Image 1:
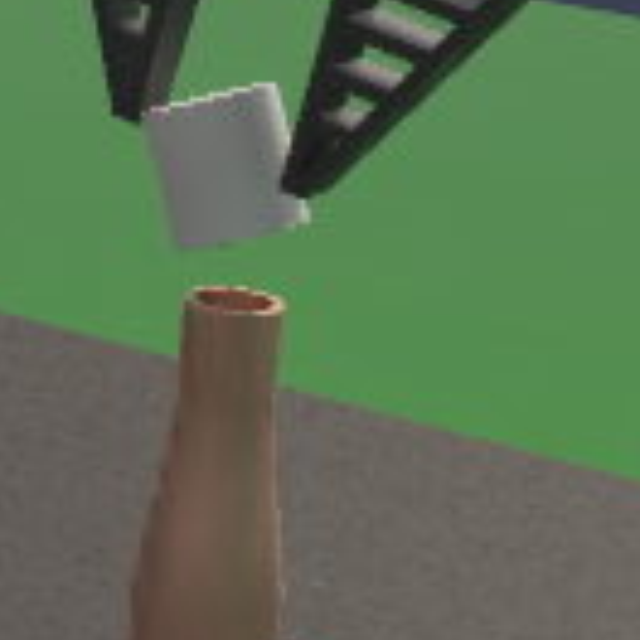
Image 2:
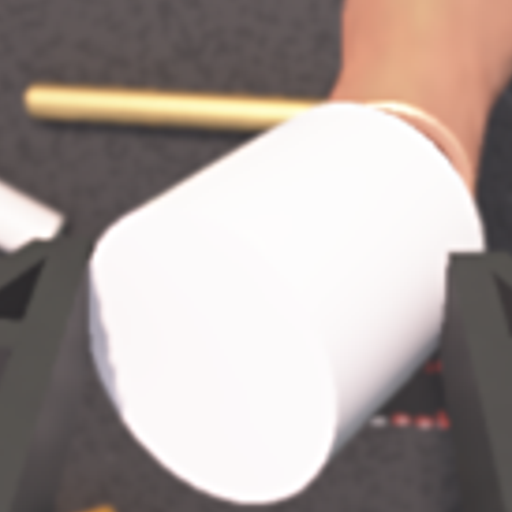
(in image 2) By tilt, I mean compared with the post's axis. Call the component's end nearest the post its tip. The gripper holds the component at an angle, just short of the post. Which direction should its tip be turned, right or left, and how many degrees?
Left, 21 degrees

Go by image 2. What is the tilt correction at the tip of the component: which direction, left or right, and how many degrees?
Left, 21°

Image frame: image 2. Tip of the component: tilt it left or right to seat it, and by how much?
Left by 21°

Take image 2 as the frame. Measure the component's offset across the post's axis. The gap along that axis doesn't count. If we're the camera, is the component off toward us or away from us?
toward us

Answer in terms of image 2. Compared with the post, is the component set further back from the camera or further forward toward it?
Further forward
